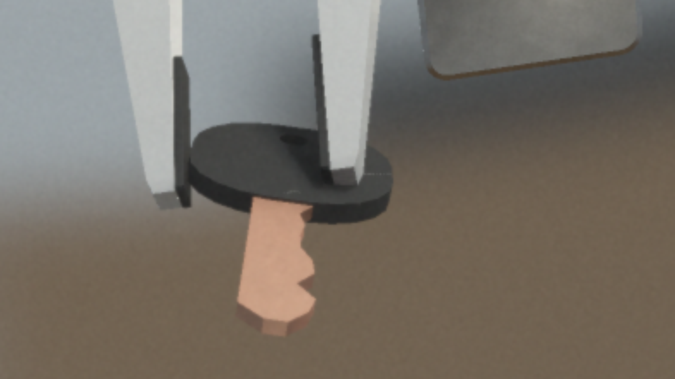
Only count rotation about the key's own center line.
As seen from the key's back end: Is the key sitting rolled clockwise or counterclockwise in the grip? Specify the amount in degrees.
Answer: counterclockwise, 17°
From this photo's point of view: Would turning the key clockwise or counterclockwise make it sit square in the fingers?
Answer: counterclockwise
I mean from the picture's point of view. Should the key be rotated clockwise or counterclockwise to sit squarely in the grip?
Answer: counterclockwise
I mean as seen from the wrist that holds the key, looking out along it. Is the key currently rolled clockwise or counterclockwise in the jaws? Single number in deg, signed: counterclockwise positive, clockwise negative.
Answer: 17
